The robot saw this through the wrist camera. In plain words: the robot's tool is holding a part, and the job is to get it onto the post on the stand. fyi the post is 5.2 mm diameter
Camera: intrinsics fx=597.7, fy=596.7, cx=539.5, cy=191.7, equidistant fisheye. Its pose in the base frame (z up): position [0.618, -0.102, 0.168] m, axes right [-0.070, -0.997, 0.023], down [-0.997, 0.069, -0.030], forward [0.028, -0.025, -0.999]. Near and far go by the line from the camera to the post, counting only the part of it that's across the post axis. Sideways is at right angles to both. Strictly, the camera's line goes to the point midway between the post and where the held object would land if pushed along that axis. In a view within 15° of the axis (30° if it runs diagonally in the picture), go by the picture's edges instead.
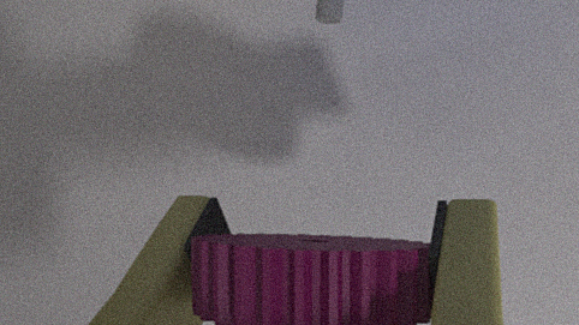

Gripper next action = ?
It's lined up and straight, so guide it straight on.
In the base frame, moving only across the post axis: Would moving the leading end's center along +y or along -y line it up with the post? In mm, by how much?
0 mm
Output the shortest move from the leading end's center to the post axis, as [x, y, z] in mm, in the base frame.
[0.0, 0.1, 0.2]
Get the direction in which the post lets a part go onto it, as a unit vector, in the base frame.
[0.99, -0.10, 0.00]
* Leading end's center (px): [314, 240]
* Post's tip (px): [328, 20]
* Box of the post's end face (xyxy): [314, 16, 341, 24]
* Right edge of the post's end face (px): [341, 21]
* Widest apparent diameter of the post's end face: 27 px
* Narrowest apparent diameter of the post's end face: 8 px
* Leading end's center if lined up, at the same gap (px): [313, 241]
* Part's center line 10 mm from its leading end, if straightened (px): [314, 295]
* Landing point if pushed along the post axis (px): [329, 20]
